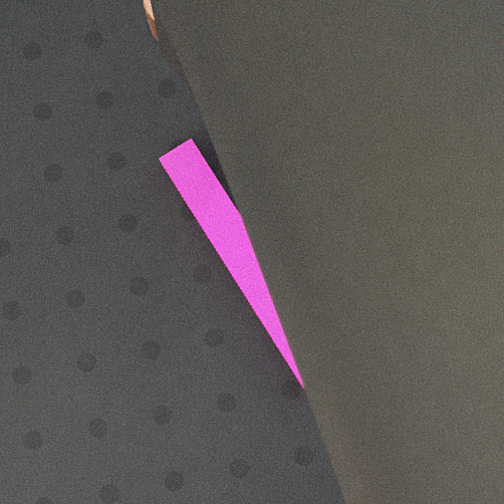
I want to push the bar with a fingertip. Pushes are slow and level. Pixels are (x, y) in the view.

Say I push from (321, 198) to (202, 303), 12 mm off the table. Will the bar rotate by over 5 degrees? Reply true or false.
true
